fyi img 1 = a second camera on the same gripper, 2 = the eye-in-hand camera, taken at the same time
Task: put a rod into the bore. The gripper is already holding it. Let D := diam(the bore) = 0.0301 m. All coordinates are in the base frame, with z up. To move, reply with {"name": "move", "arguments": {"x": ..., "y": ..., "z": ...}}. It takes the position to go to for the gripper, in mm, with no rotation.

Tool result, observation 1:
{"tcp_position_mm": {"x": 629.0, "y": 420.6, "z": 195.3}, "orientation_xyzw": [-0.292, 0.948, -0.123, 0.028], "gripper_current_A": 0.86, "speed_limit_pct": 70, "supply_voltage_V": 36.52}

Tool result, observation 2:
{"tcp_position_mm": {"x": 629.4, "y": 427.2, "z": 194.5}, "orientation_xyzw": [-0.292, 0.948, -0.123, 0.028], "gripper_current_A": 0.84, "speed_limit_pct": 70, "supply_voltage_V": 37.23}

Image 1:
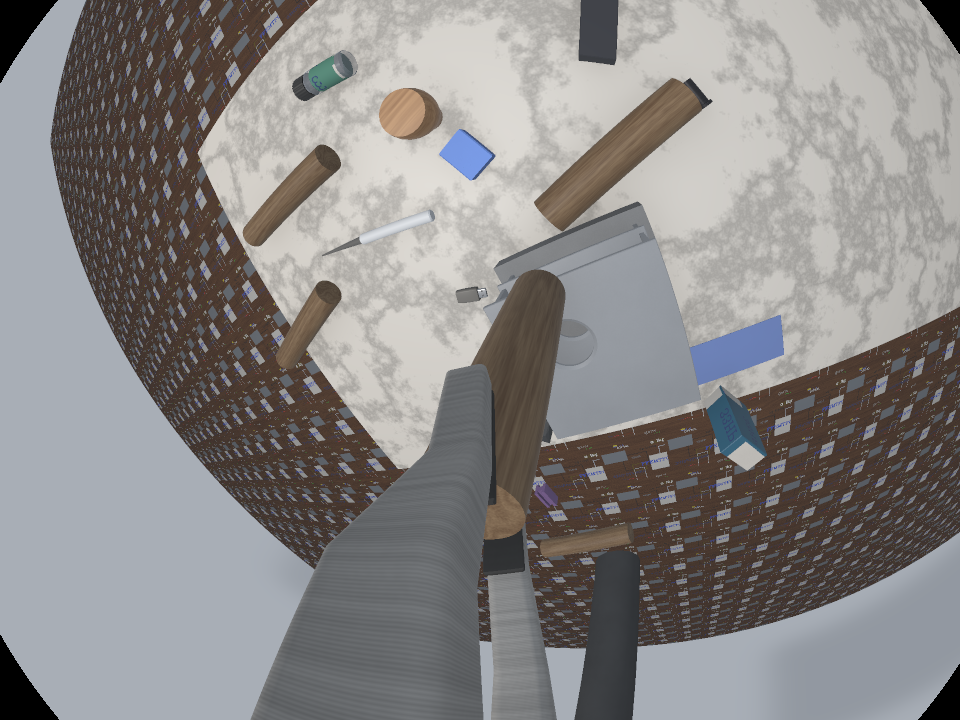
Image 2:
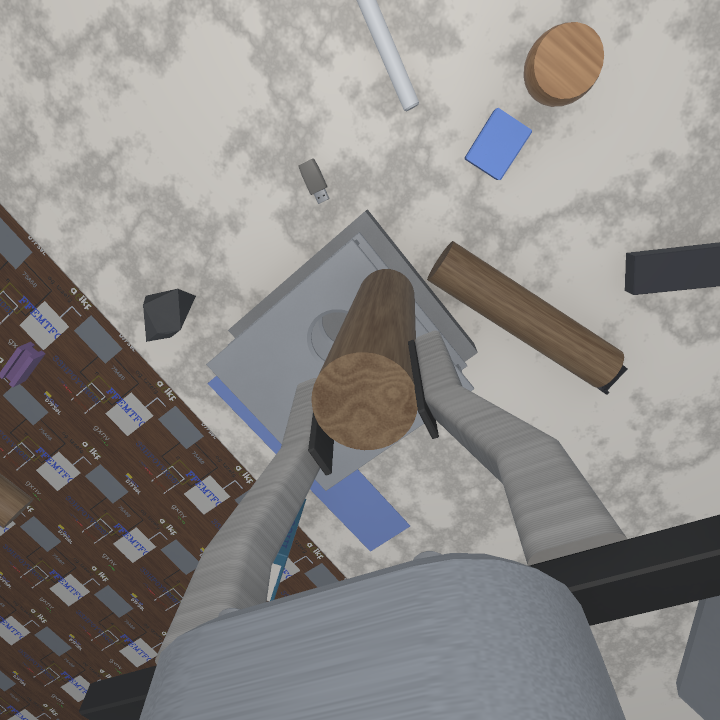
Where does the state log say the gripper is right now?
{"x": 629.4, "y": 427.2, "z": 194.5}
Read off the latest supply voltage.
37.23 V
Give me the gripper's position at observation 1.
{"x": 629.0, "y": 420.6, "z": 195.3}
